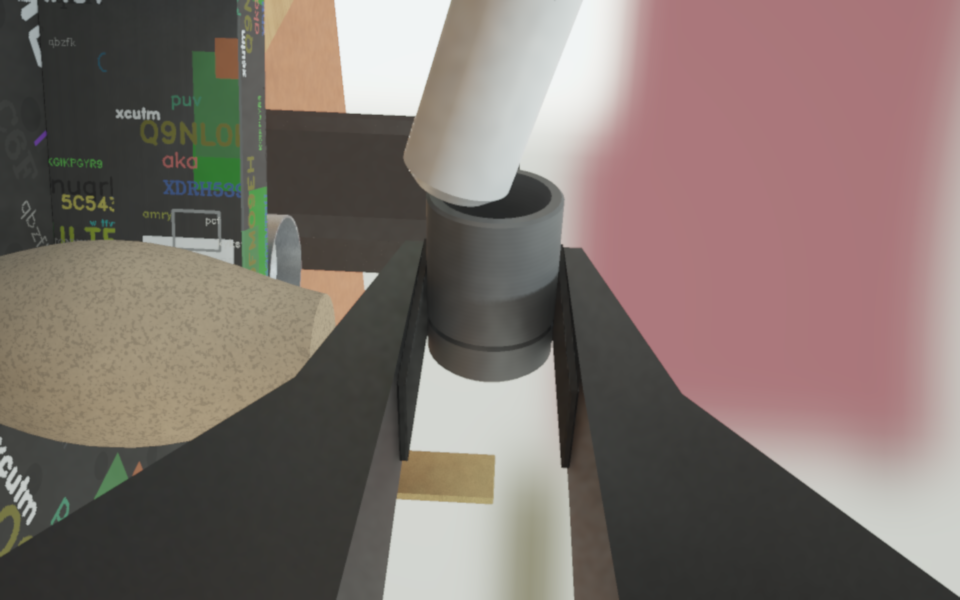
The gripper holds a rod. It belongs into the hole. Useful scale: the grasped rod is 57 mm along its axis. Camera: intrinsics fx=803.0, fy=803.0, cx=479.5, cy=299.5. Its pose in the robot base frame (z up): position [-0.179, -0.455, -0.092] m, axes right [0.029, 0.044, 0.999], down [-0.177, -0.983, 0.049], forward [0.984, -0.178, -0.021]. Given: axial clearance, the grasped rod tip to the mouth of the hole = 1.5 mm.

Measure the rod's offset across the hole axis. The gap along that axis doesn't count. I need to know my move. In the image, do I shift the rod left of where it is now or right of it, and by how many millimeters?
Right of it, 5.4 mm
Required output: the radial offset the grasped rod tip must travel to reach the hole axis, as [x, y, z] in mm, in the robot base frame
[1.5, 0.6, 5.4]
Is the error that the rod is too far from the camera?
No
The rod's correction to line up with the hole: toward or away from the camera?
Away
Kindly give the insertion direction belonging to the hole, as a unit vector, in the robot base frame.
[0.38, -0.92, 0.00]
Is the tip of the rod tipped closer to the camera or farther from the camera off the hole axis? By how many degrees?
1 degree farther
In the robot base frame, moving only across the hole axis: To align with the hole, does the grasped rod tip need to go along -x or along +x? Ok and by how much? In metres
0.0015 m +x
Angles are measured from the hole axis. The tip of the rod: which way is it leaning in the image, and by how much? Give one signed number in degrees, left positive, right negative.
17°
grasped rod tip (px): (452, 185)
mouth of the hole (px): (495, 193)
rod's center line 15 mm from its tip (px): (491, 71)
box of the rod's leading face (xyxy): [415, 166, 488, 206]
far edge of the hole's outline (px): (494, 170)
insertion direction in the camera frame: [-0.03, 0.84, 0.54]
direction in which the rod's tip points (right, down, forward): [-0.32, 0.79, 0.53]
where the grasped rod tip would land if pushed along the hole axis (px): (452, 197)
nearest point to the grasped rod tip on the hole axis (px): (495, 181)
